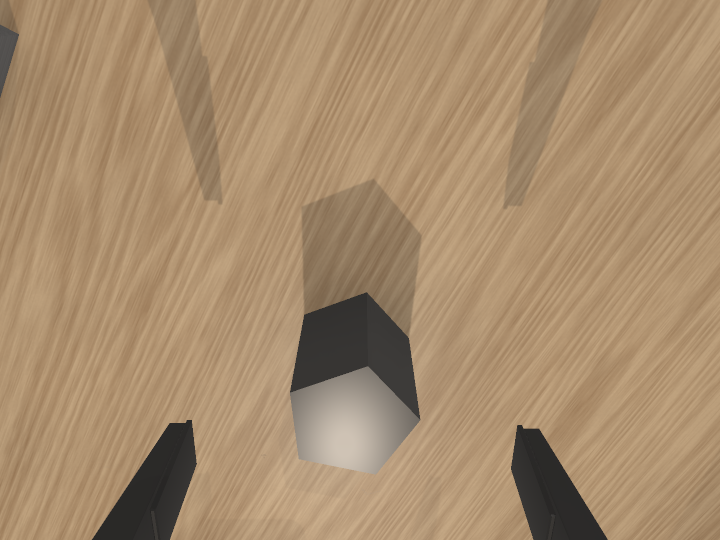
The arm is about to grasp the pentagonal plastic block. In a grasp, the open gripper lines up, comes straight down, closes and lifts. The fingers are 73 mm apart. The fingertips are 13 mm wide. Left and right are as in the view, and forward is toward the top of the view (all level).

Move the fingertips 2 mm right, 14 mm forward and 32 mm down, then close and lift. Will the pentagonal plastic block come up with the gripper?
No.
